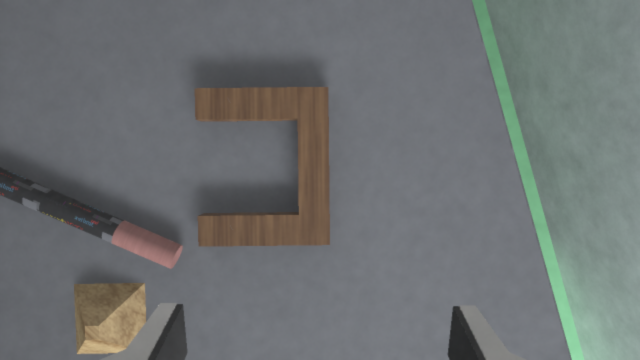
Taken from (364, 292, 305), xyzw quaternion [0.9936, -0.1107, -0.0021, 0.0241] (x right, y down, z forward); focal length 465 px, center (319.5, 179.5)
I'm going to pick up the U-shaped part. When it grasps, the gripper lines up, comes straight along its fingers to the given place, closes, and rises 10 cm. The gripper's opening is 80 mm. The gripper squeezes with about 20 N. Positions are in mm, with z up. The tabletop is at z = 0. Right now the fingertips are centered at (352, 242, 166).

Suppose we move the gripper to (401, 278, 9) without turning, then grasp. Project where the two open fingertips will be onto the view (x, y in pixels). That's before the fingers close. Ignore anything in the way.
(317, 166) and (443, 167)

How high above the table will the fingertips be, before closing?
9 mm

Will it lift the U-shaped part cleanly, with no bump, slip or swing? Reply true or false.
false
